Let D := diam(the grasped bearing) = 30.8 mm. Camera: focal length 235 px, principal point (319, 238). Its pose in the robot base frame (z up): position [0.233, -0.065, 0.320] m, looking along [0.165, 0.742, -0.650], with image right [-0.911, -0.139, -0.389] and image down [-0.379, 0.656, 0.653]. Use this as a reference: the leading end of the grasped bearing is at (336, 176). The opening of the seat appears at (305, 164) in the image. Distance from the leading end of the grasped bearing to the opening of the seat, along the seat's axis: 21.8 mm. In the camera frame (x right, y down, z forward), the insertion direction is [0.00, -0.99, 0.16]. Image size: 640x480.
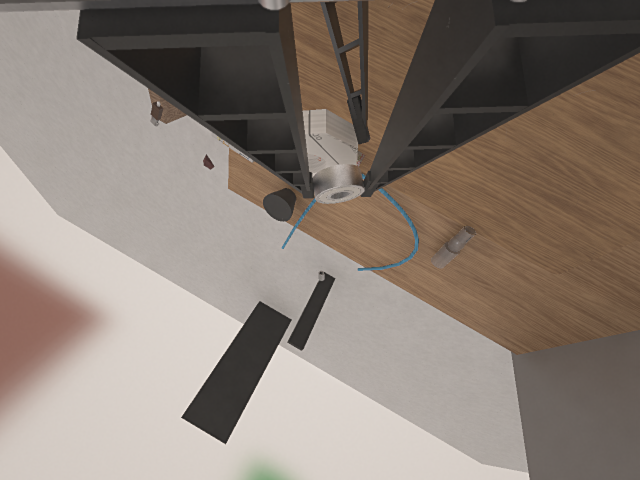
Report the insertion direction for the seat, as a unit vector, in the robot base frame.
[0.40, -0.53, -0.75]
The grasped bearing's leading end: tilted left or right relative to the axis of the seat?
Left
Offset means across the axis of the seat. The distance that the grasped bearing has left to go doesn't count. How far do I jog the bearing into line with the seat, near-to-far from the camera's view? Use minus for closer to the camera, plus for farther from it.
+27.7 mm
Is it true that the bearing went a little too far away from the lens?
No
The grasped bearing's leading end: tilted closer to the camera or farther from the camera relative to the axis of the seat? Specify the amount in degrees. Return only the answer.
0 deg
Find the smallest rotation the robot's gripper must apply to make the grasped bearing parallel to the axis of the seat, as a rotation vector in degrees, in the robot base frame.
[1, 8, -5]
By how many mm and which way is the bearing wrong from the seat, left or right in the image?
21.0 mm right
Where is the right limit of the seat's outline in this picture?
(326, 164)
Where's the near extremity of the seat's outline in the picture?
(304, 153)
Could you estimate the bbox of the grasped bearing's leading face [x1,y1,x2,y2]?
[312, 164, 360, 186]
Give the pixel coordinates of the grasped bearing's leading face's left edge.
(312, 180)
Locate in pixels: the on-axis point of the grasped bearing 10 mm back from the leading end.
(339, 191)
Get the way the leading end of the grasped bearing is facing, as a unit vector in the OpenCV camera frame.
[-0.16, -0.97, 0.15]
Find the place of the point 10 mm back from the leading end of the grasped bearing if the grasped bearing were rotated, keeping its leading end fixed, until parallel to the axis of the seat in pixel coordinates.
(336, 191)
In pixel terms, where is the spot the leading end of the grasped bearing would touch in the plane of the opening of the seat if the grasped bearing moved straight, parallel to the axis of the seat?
(336, 144)
